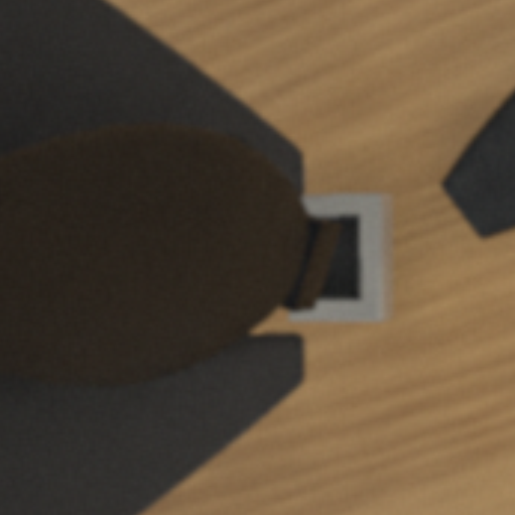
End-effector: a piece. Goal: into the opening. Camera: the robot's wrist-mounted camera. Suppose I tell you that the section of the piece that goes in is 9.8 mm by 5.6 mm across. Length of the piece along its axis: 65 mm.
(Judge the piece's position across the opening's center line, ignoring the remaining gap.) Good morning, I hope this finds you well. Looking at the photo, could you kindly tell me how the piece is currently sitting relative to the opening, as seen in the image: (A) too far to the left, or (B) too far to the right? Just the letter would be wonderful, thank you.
B
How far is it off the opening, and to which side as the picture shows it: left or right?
4.9 mm to the right
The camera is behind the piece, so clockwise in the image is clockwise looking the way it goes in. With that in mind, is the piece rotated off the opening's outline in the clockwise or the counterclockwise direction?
It's rotated off in the clockwise direction.
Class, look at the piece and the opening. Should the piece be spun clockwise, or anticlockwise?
anticlockwise
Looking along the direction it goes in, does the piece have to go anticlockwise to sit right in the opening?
Yes
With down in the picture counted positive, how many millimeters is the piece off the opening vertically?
-0.7 mm
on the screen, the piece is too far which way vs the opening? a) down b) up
b
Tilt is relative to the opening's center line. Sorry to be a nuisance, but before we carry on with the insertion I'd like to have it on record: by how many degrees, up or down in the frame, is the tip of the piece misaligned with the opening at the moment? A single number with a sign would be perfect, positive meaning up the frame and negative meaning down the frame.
-1.9°
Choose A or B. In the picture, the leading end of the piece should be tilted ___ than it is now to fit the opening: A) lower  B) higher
B
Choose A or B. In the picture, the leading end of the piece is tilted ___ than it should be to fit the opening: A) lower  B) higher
A
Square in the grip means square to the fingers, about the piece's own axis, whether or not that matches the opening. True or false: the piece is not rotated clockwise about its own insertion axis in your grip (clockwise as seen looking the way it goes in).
False
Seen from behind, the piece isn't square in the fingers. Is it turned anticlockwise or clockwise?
clockwise
